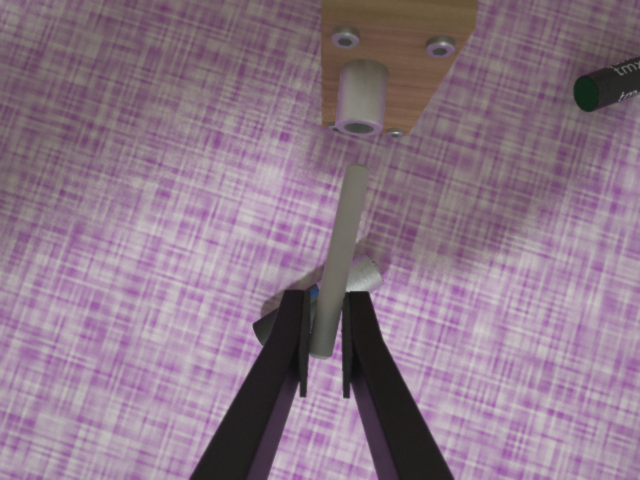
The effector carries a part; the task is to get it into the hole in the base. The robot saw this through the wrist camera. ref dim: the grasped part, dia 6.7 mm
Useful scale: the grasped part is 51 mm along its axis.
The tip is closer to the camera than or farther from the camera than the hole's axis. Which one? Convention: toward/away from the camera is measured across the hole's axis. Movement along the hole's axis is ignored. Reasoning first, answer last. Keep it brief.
Tip at (358, 165), hole at (358, 128)
Gap along the axis ≈ 7.4 mm
Pushed straight in, it lands at (361, 138)
Its miss has a component of 9.8 px farther from the camera
Scale that way ≈ 1.25 px/mm
Offset = 9.8 / 1.25 = 7.8 mm
=> Farther

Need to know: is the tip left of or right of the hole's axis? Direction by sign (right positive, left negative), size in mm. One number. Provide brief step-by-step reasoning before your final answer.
Tip at (358, 165), hole at (358, 128)
Gap along the axis ≈ 7.4 mm
Pushed straight in, it lands at (361, 138)
Its miss has a component of 4.0 px right
Scale that way ≈ 3.88 px/mm
Offset = 4.0 / 3.88 = 1.0 mm
=> 1.0

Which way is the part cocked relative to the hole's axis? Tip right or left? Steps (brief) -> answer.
Tip at (358, 165)
50 mm back along its center line: (319, 351)
If it were straight, that would be at (339, 355)
The difference has a component of 19.6 px left
At about 3.87 px/mm, that's 19.6 / 3.87 = 5.1 mm
Its rear end leans asin(5.1 / 50) = 6° that way, so its tip points right
=> Right
